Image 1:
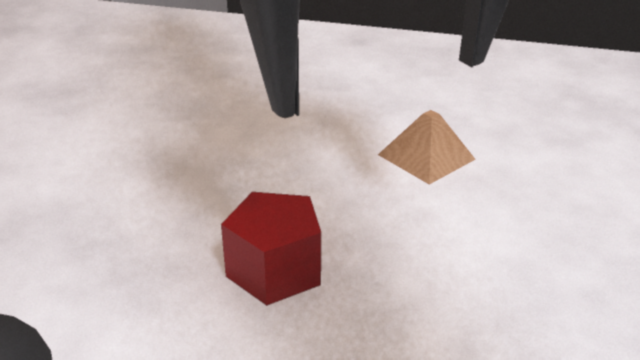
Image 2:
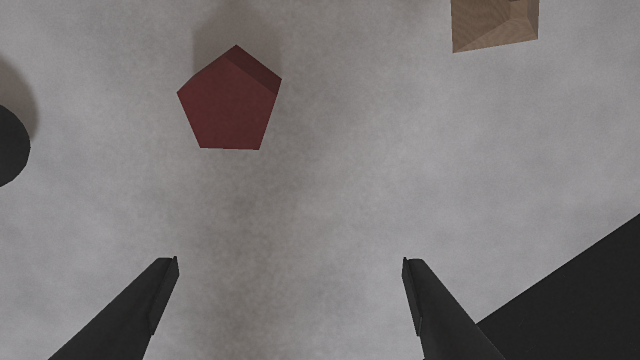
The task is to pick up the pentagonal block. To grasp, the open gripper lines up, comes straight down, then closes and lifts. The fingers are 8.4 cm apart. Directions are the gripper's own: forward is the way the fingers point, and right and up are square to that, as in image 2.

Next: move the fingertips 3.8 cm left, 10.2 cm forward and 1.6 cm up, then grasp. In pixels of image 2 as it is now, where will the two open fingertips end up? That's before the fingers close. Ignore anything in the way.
(155, 130) and (306, 130)

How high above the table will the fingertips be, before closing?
0.9 cm

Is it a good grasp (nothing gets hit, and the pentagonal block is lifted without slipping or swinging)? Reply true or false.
true

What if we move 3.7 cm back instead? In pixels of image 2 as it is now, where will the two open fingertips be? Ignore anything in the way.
(145, 338) and (421, 339)

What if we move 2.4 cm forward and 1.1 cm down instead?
(196, 252) and (391, 253)

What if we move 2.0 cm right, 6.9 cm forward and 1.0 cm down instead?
(254, 201) and (417, 202)

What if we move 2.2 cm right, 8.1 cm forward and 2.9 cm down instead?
(264, 220) and (414, 220)
